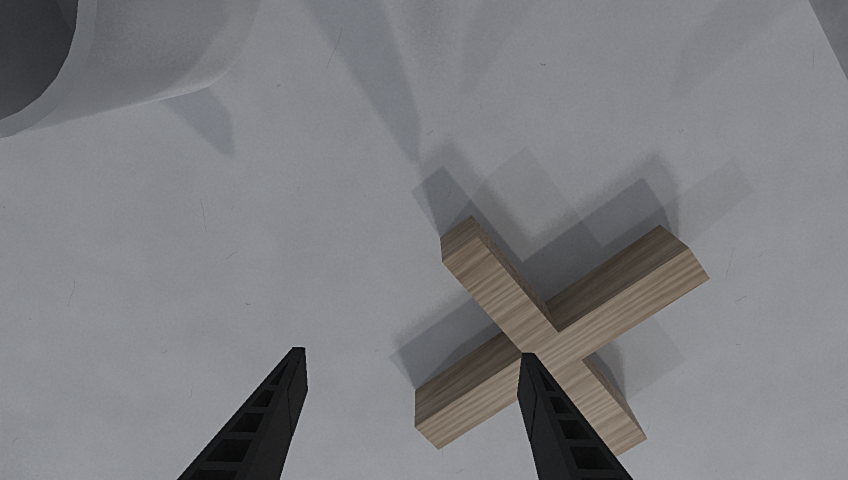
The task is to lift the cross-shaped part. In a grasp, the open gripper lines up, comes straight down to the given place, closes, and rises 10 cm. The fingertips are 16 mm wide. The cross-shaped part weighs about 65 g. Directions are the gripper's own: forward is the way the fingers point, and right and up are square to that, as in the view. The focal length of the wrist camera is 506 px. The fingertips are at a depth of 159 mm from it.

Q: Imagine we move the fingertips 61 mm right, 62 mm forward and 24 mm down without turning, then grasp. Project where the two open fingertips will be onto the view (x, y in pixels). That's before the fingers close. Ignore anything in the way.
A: [475, 333] and [624, 337]

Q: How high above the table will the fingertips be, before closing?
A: 10 mm

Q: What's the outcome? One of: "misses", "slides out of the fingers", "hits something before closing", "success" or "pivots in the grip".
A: success

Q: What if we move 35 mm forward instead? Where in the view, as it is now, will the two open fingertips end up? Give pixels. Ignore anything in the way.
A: [326, 312] and [502, 316]

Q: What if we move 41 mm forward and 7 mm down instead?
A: [329, 319] and [499, 324]

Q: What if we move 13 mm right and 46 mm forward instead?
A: [363, 299] and [530, 303]

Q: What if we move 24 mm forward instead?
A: [320, 328] and [507, 333]

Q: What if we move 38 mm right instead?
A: [426, 371] and [637, 376]

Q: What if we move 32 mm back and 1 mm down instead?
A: [280, 448] and [540, 454]

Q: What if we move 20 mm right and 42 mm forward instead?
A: [379, 305] and [550, 309]
